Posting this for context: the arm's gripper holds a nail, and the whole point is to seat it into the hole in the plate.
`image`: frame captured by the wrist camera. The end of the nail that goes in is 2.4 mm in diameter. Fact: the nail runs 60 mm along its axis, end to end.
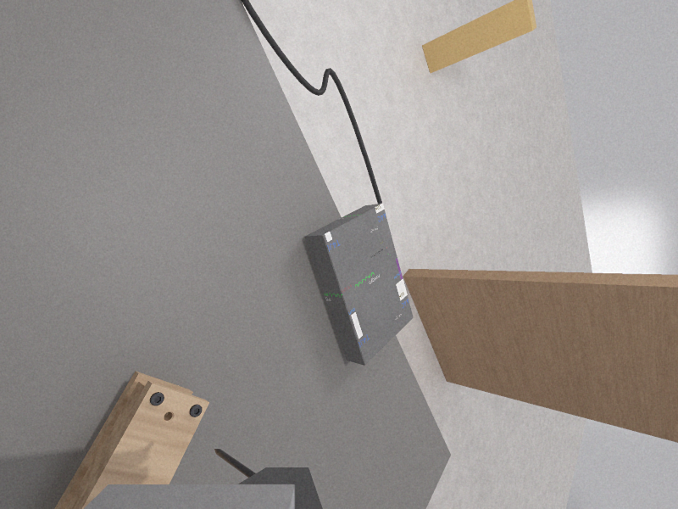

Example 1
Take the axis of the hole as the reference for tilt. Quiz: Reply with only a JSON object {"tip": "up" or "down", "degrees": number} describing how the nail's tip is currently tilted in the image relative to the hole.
{"tip": "down", "degrees": 3}
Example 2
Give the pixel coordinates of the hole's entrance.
[168, 416]
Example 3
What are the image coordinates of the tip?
[214, 449]
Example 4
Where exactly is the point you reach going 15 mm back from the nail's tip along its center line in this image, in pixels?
[232, 461]
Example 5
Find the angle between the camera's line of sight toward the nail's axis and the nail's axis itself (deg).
33
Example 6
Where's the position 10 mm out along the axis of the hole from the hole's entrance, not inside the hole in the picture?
[176, 423]
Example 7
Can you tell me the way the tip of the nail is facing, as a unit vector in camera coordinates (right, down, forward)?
[-0.70, 0.06, 0.72]
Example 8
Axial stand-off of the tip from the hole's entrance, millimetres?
43.9 mm
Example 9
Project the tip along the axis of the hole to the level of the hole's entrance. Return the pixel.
[173, 415]
